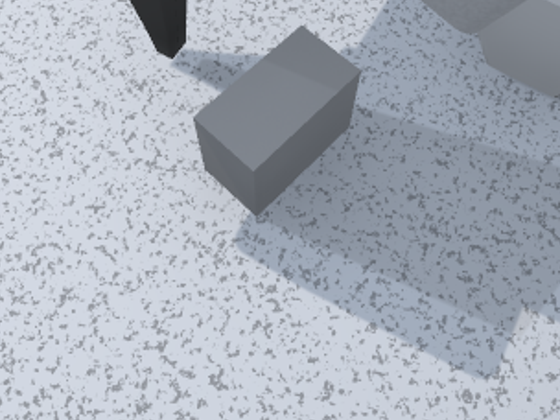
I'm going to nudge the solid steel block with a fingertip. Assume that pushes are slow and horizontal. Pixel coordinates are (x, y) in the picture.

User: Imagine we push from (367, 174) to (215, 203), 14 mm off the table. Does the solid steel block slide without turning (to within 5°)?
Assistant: No

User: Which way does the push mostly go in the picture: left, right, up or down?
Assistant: left
